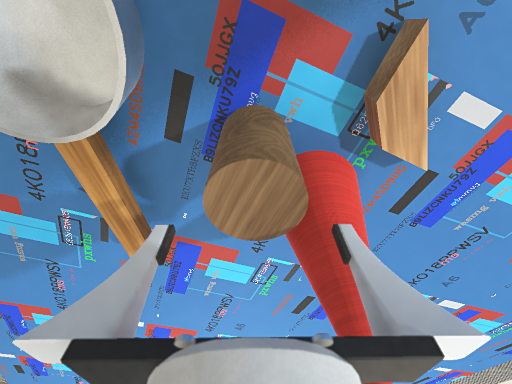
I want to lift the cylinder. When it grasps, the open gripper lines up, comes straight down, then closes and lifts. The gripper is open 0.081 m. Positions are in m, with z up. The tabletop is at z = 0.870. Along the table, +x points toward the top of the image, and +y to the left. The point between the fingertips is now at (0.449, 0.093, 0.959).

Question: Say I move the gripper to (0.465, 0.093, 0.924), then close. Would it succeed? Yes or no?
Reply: Yes

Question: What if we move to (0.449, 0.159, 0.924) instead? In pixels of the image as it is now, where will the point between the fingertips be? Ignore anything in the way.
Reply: (148, 188)

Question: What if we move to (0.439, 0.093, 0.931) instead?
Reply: (253, 207)

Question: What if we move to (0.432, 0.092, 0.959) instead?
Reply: (254, 247)

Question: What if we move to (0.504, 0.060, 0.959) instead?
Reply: (338, 121)
